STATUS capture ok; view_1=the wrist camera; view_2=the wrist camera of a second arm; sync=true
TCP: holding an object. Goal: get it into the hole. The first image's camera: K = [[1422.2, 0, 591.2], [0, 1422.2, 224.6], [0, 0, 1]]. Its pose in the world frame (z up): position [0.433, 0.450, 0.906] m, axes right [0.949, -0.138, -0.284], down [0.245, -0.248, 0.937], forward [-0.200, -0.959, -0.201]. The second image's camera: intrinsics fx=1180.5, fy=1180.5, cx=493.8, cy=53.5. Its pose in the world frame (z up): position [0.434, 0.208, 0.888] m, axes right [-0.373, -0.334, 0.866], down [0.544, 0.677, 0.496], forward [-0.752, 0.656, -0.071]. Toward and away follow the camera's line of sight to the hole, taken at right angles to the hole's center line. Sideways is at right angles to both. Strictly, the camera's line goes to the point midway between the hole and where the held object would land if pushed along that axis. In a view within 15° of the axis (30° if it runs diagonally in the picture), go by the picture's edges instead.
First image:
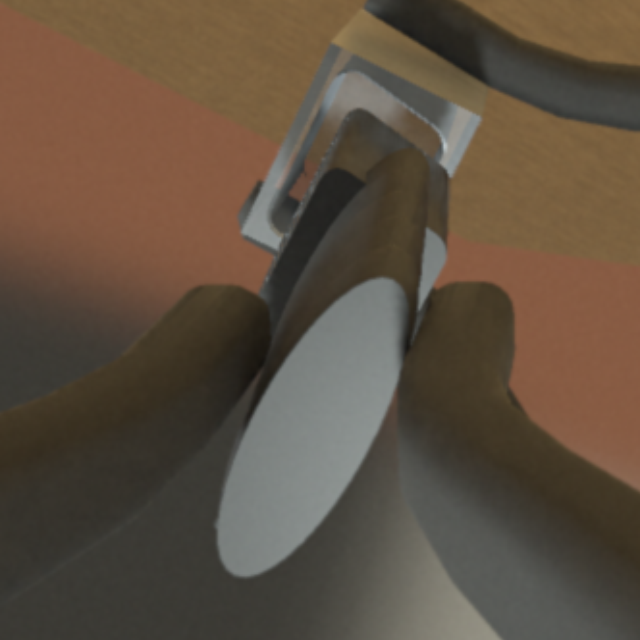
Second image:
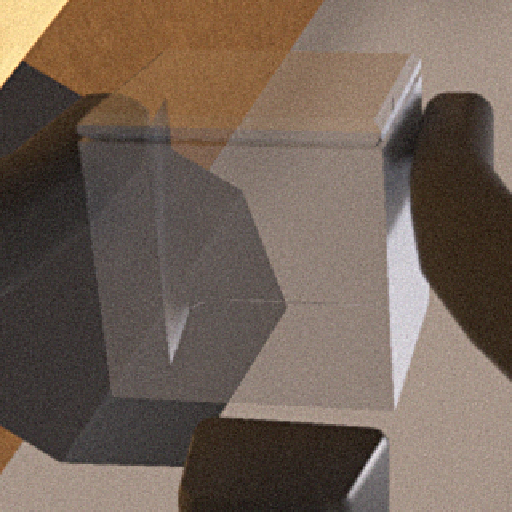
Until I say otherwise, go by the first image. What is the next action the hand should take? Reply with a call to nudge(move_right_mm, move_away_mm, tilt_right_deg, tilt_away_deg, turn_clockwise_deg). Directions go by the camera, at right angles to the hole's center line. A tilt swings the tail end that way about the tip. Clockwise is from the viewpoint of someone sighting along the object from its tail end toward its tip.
nudge(-2.3, 0.4, -3, 2, -1)
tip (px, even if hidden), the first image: (368, 208)
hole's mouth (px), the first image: (359, 175)
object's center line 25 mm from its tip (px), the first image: (348, 286)
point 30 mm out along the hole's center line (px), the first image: (315, 261)
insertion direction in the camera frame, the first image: [-0.02, -0.29, 0.96]
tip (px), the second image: (278, 458)
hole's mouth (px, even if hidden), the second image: (281, 345)
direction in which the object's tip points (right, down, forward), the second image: [0.02, -0.96, -0.26]
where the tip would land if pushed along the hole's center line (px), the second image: (269, 359)
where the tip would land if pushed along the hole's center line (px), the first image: (380, 181)
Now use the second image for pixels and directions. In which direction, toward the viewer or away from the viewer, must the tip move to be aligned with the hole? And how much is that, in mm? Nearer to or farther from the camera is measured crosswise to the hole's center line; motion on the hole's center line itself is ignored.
2.0 mm away
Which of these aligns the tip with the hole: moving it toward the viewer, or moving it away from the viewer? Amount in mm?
2.0 mm away
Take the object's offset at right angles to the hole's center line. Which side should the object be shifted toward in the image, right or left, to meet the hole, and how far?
Right, 1.1 mm
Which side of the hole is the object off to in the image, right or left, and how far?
Left, 1.1 mm
